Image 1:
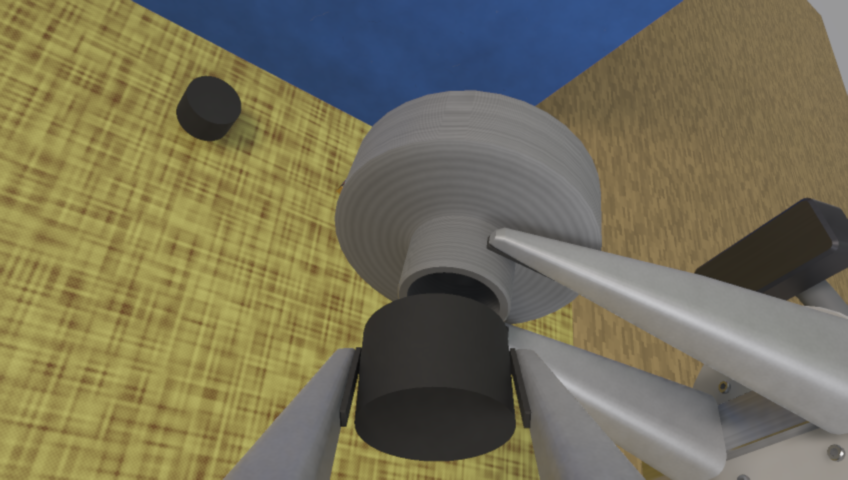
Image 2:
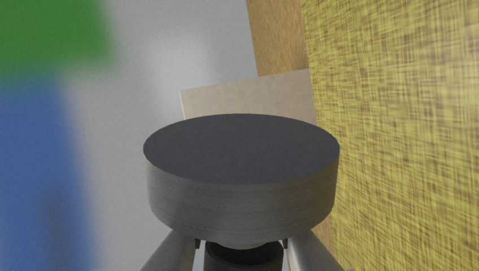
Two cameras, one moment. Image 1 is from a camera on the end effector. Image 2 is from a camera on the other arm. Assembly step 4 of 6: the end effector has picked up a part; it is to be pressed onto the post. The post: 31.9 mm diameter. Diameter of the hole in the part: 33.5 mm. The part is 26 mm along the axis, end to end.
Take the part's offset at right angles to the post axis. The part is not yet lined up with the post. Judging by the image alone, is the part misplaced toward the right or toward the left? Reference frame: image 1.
Toward the left
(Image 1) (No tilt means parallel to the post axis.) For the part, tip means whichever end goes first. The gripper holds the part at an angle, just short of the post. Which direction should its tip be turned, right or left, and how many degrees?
Right, 9 degrees
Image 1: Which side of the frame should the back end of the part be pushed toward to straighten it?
Left
